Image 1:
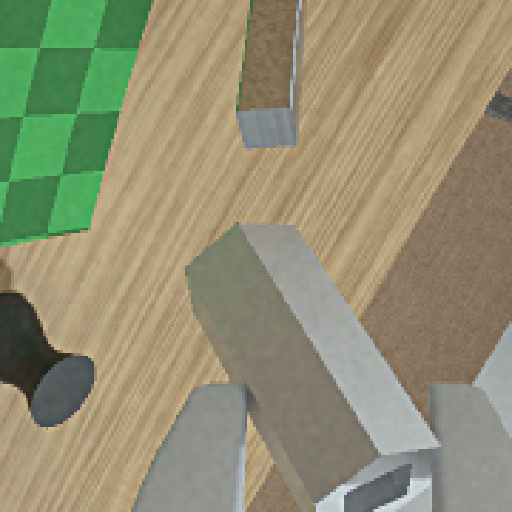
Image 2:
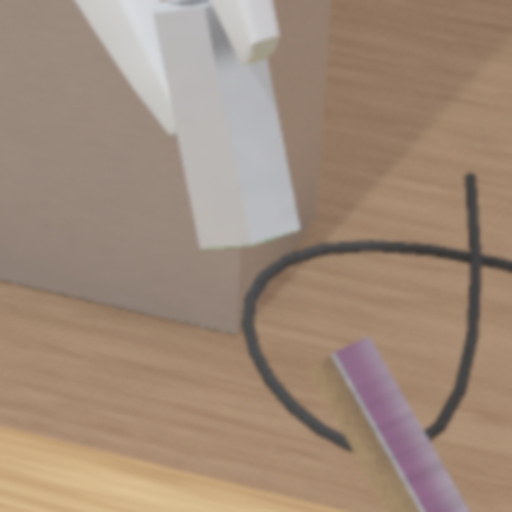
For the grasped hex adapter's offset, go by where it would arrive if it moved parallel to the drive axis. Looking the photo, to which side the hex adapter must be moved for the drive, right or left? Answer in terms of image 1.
Right
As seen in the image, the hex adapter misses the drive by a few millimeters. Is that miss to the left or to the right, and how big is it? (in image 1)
To the left, 1.9 mm
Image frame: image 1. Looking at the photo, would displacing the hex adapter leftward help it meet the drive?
No
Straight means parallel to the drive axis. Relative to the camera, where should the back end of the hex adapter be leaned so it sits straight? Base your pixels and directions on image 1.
Away from the camera
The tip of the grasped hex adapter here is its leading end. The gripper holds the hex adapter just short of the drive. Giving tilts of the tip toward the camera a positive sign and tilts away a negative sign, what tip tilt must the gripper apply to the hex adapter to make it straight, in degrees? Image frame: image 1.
+9°
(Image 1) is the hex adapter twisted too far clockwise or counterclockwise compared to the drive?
clockwise
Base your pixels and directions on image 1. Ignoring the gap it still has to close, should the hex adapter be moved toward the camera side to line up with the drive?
Yes
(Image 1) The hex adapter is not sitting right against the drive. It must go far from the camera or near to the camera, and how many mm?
Near to the camera, by 2.9 mm.
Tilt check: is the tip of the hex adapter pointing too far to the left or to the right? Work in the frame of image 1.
left
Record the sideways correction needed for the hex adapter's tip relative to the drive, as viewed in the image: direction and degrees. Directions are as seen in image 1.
Right, 28°
